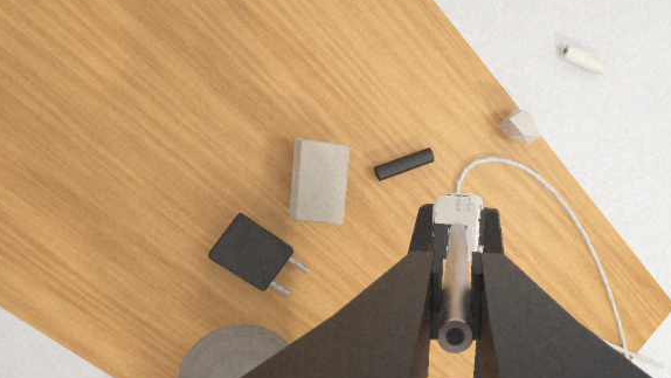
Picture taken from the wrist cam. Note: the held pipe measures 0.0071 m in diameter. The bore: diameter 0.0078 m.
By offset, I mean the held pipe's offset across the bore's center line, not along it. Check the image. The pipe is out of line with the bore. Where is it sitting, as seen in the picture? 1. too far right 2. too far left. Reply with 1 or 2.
1

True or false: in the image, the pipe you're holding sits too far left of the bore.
False

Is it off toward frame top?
Yes

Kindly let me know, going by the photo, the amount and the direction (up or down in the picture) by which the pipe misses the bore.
Up, 6.0 mm

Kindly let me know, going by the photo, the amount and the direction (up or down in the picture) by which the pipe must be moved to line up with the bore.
Down, 6.0 mm

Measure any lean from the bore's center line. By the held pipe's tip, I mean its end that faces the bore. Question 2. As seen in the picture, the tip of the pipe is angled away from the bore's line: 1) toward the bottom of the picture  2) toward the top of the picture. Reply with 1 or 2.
2

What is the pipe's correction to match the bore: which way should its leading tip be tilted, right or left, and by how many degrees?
Right, 6.0 degrees

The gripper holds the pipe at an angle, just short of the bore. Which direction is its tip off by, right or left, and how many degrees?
Left, 6.0 degrees

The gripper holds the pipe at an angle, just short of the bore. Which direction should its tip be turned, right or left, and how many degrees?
Right, 6.0 degrees
